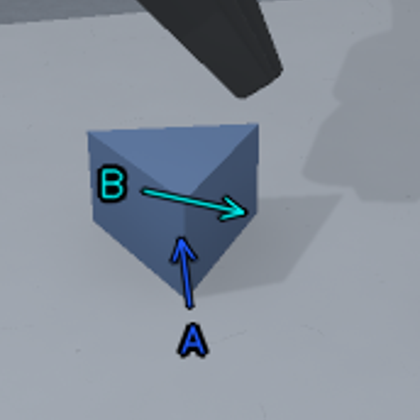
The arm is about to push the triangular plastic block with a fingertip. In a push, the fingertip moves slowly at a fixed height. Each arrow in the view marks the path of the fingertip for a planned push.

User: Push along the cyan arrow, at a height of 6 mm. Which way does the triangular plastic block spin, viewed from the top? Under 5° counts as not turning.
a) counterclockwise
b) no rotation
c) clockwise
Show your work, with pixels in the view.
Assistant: The push goes from (144, 191) to (242, 212).
In the view, it goes mostly right.
The center of mass is at (177, 197). Projected to the push's height, it's at (178, 229).
The push's line passes above the center of mass.
Pushing right, above the center of mass, turns it clockwise.
Answer: c
